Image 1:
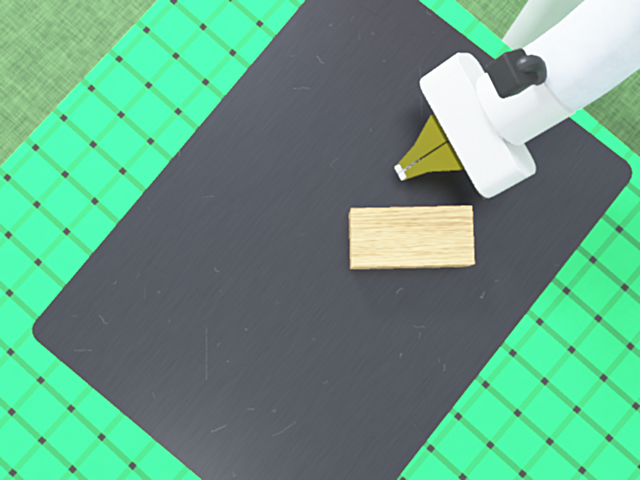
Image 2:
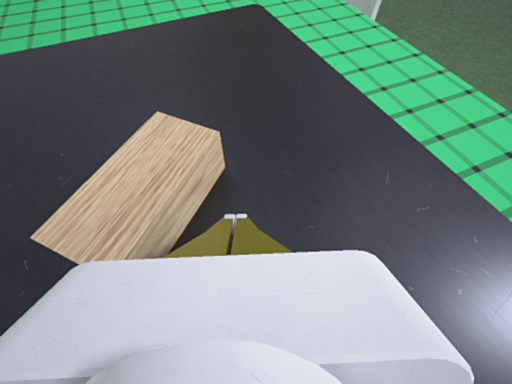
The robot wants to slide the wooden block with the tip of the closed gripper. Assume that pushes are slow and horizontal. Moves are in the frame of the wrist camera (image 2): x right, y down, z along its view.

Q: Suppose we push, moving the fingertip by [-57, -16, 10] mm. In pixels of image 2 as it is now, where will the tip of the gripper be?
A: [156, 201]

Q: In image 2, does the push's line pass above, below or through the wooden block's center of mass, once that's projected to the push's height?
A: Through it

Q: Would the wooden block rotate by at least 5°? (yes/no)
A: no
